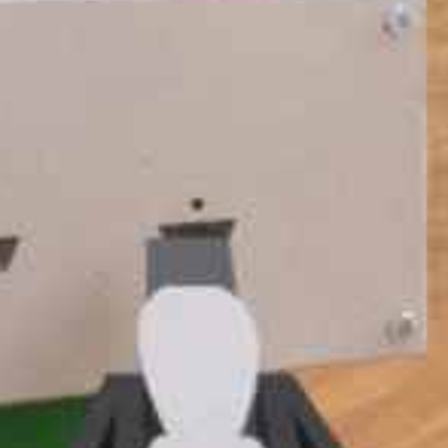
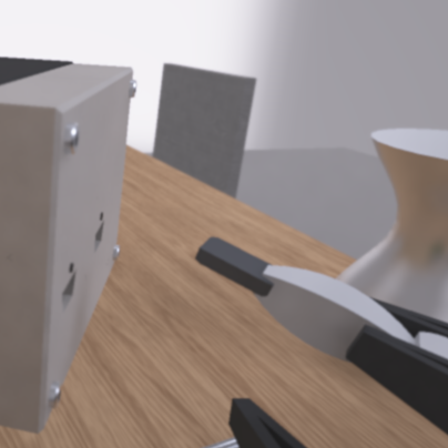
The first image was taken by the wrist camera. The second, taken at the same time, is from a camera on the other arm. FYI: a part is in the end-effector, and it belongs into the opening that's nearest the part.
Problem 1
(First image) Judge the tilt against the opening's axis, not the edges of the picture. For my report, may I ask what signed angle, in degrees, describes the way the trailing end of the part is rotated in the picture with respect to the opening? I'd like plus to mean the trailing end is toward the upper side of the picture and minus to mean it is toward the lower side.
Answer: -16°
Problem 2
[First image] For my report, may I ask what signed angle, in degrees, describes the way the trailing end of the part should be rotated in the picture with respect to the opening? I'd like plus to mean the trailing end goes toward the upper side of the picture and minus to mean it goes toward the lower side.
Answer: +16°
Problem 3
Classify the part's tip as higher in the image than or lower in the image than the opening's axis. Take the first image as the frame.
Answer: higher
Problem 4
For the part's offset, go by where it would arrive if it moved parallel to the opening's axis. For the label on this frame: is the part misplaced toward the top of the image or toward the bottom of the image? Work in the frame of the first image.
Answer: Top
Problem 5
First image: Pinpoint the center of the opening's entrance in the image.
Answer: [197, 238]
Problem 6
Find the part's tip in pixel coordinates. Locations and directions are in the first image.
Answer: [186, 249]
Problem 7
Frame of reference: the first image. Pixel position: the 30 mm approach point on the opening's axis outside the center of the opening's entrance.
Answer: [268, 283]
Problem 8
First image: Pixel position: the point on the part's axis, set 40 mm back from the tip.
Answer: [201, 438]
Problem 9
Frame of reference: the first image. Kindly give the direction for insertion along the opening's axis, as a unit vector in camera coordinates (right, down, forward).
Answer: [-0.28, -0.06, 0.96]
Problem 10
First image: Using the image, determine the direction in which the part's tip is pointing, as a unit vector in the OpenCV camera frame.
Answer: [-0.02, -0.34, 0.94]
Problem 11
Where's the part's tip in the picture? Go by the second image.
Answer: [202, 248]
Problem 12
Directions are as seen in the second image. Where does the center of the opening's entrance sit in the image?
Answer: [99, 236]
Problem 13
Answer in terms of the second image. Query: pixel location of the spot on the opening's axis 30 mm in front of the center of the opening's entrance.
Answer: [223, 253]
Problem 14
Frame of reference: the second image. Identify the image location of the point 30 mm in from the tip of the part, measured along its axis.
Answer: [334, 317]
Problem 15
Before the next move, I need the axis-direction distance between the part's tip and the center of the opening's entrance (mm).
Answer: 25 mm
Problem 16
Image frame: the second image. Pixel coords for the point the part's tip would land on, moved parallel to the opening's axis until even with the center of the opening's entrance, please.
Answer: [93, 233]
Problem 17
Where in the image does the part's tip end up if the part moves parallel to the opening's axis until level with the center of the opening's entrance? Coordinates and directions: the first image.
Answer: [138, 216]
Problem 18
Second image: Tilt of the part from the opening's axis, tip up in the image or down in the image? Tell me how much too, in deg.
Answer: up, 20°
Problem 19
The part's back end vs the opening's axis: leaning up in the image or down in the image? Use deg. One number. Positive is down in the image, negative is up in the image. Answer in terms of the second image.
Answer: 20
